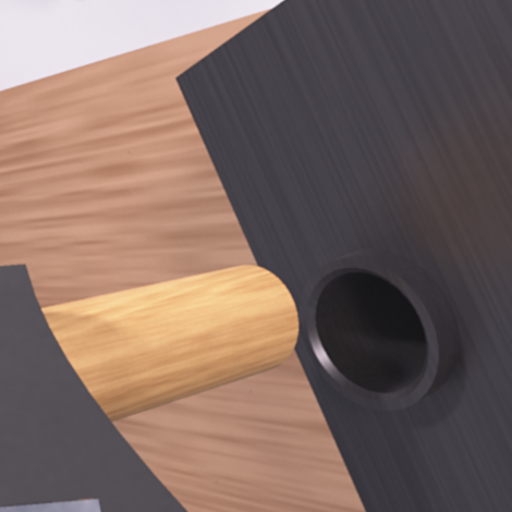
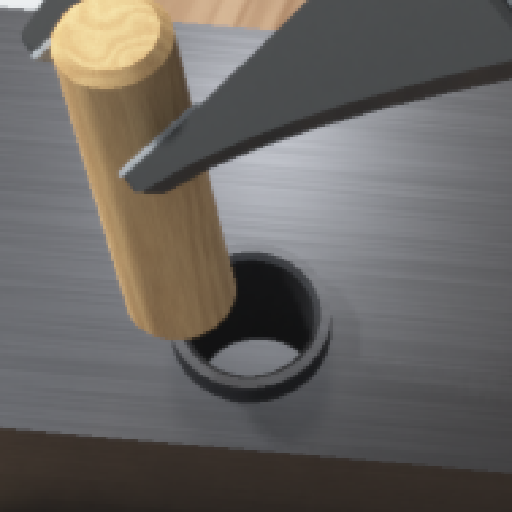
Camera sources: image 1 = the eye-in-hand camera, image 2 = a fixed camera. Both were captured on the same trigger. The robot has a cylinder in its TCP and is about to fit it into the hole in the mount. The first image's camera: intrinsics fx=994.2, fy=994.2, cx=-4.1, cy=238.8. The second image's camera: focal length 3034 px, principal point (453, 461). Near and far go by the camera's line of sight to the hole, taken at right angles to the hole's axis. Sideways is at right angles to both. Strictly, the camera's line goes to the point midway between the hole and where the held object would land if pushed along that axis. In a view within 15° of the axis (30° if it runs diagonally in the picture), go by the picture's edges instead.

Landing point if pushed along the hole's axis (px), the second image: (188, 340)
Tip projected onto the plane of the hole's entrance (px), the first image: (316, 291)
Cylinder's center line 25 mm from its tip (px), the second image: (160, 217)
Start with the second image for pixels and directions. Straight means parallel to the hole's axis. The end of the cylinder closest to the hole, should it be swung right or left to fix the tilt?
It should be swung left.
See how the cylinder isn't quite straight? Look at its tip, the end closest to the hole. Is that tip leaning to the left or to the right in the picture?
Right
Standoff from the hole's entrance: 16.5 mm
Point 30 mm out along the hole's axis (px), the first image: (256, 388)
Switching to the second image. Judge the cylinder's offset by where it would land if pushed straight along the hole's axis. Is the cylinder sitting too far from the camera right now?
No
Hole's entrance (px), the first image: (364, 334)
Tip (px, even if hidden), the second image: (182, 300)
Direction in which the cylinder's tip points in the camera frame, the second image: [0.07, 0.52, 0.85]
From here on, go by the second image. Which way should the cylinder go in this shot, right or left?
It should go right.
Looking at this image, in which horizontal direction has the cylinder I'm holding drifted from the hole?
To the left.
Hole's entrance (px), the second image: (249, 314)
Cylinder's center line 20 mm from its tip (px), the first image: (187, 335)
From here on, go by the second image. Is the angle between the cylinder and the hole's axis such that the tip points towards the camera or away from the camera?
Towards
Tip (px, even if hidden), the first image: (258, 316)
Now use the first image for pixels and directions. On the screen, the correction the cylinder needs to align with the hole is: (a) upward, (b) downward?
(b) downward
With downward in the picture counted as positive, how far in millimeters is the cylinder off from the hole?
-11.1 mm
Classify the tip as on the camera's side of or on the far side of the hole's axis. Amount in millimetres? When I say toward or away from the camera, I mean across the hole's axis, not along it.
5.2 mm to the far side
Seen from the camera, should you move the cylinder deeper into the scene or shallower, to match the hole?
Shallower
